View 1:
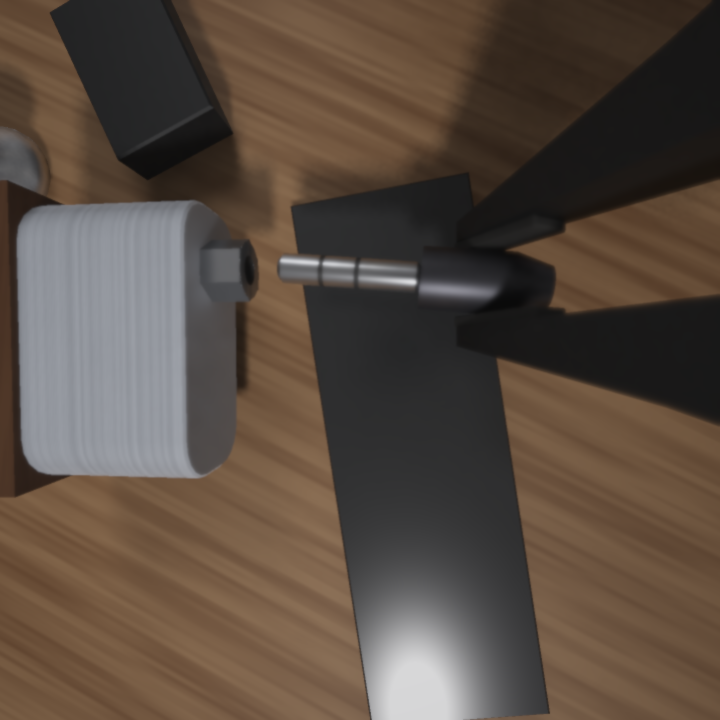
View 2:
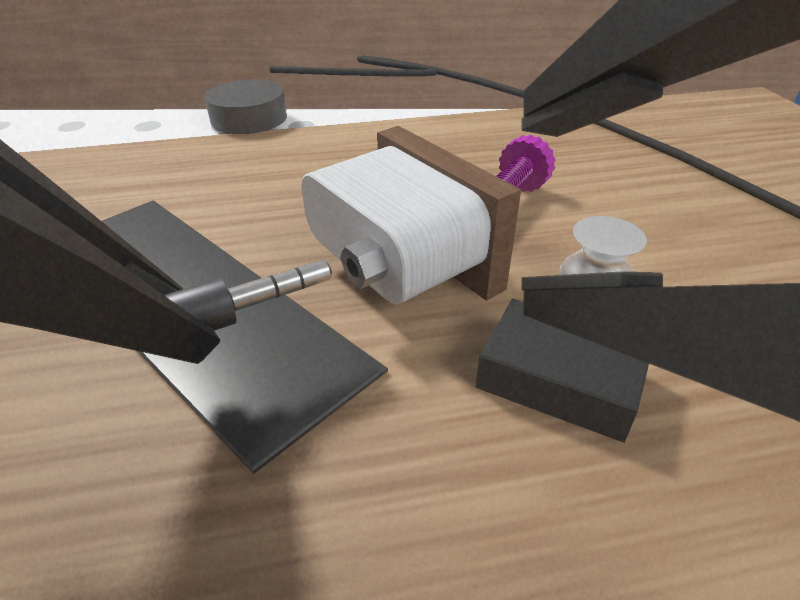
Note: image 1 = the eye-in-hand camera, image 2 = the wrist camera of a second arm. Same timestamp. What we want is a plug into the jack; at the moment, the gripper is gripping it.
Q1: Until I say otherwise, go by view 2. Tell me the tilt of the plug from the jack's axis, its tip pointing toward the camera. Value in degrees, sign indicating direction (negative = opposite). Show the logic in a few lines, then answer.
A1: If it were straight, the plug would be seen about 68° from end-on
It's seen about 71° from end-on
Its back end leans 71 - 68 = 3° away from the camera, so its tip points toward the camera
=> 3

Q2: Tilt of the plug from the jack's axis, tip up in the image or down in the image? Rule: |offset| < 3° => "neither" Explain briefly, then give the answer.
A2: Tip at (328,269)
30 mm back along its center line: (227,301)
If it were straight, that would be at (232,311)
The difference has a component of 11.2 px up in the image
At about 3.76 px/mm, that's 11.2 / 3.76 = 3.0 mm
Its back end leans asin(3.0 / 30) = 6° that way, so its tip points down in the image
=> Down

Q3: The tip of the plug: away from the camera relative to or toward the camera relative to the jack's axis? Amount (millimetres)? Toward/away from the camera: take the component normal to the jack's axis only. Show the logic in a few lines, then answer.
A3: View 2: tip at (328,269), jack at (352,268)
View 1: tip at (280,267), jack at (249,270)
Let g be the gap along the axis, d the offset away from view 2's camera, and s the offset downward in view 2
s ≈ -2.6 mm
In view 2 it looks 6.5 mm out along the axis: 0.91 g + 0.41 d = 6.5
In view 1 it looks -0.4 mm across the axis (down is positive): 0.87 d - 0.5 s = -0.4
Solving: g = 8.0 mm, d = -2.0 mm
=> Toward, 2.0 mm

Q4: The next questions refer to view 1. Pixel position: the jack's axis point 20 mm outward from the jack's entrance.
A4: (338,268)

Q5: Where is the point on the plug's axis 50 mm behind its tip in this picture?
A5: (521,285)

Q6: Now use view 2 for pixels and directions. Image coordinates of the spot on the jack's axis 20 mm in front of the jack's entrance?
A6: (294,294)

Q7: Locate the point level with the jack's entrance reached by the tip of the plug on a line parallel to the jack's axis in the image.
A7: (351,259)

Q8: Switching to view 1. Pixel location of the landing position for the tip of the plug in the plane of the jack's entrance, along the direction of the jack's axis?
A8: (244,268)
